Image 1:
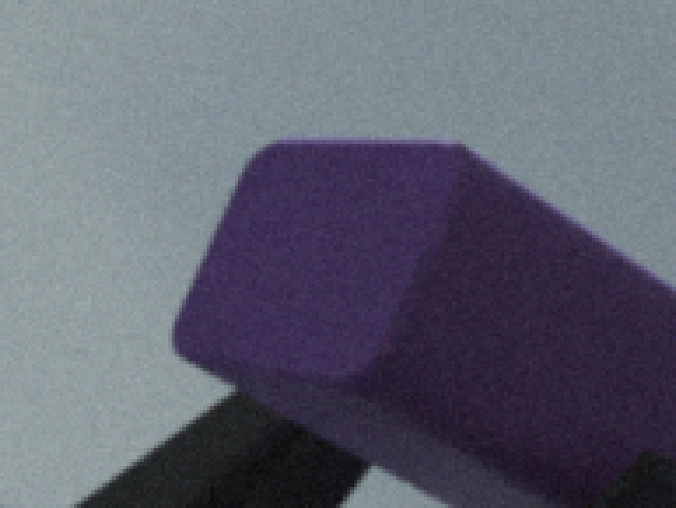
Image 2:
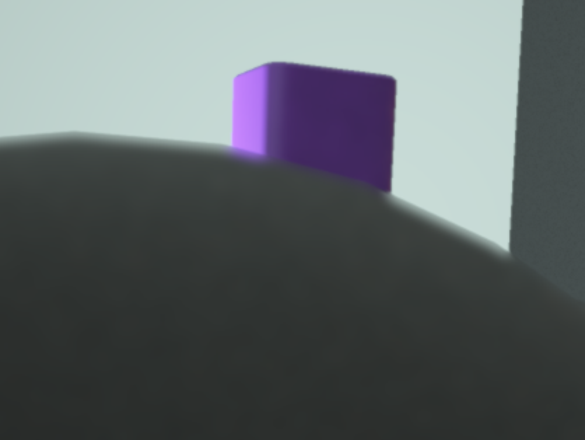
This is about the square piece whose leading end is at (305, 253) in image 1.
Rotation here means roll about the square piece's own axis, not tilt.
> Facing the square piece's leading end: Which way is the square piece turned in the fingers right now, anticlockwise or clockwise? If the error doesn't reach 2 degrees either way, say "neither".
Anticlockwise
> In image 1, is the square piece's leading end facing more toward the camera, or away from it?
Toward
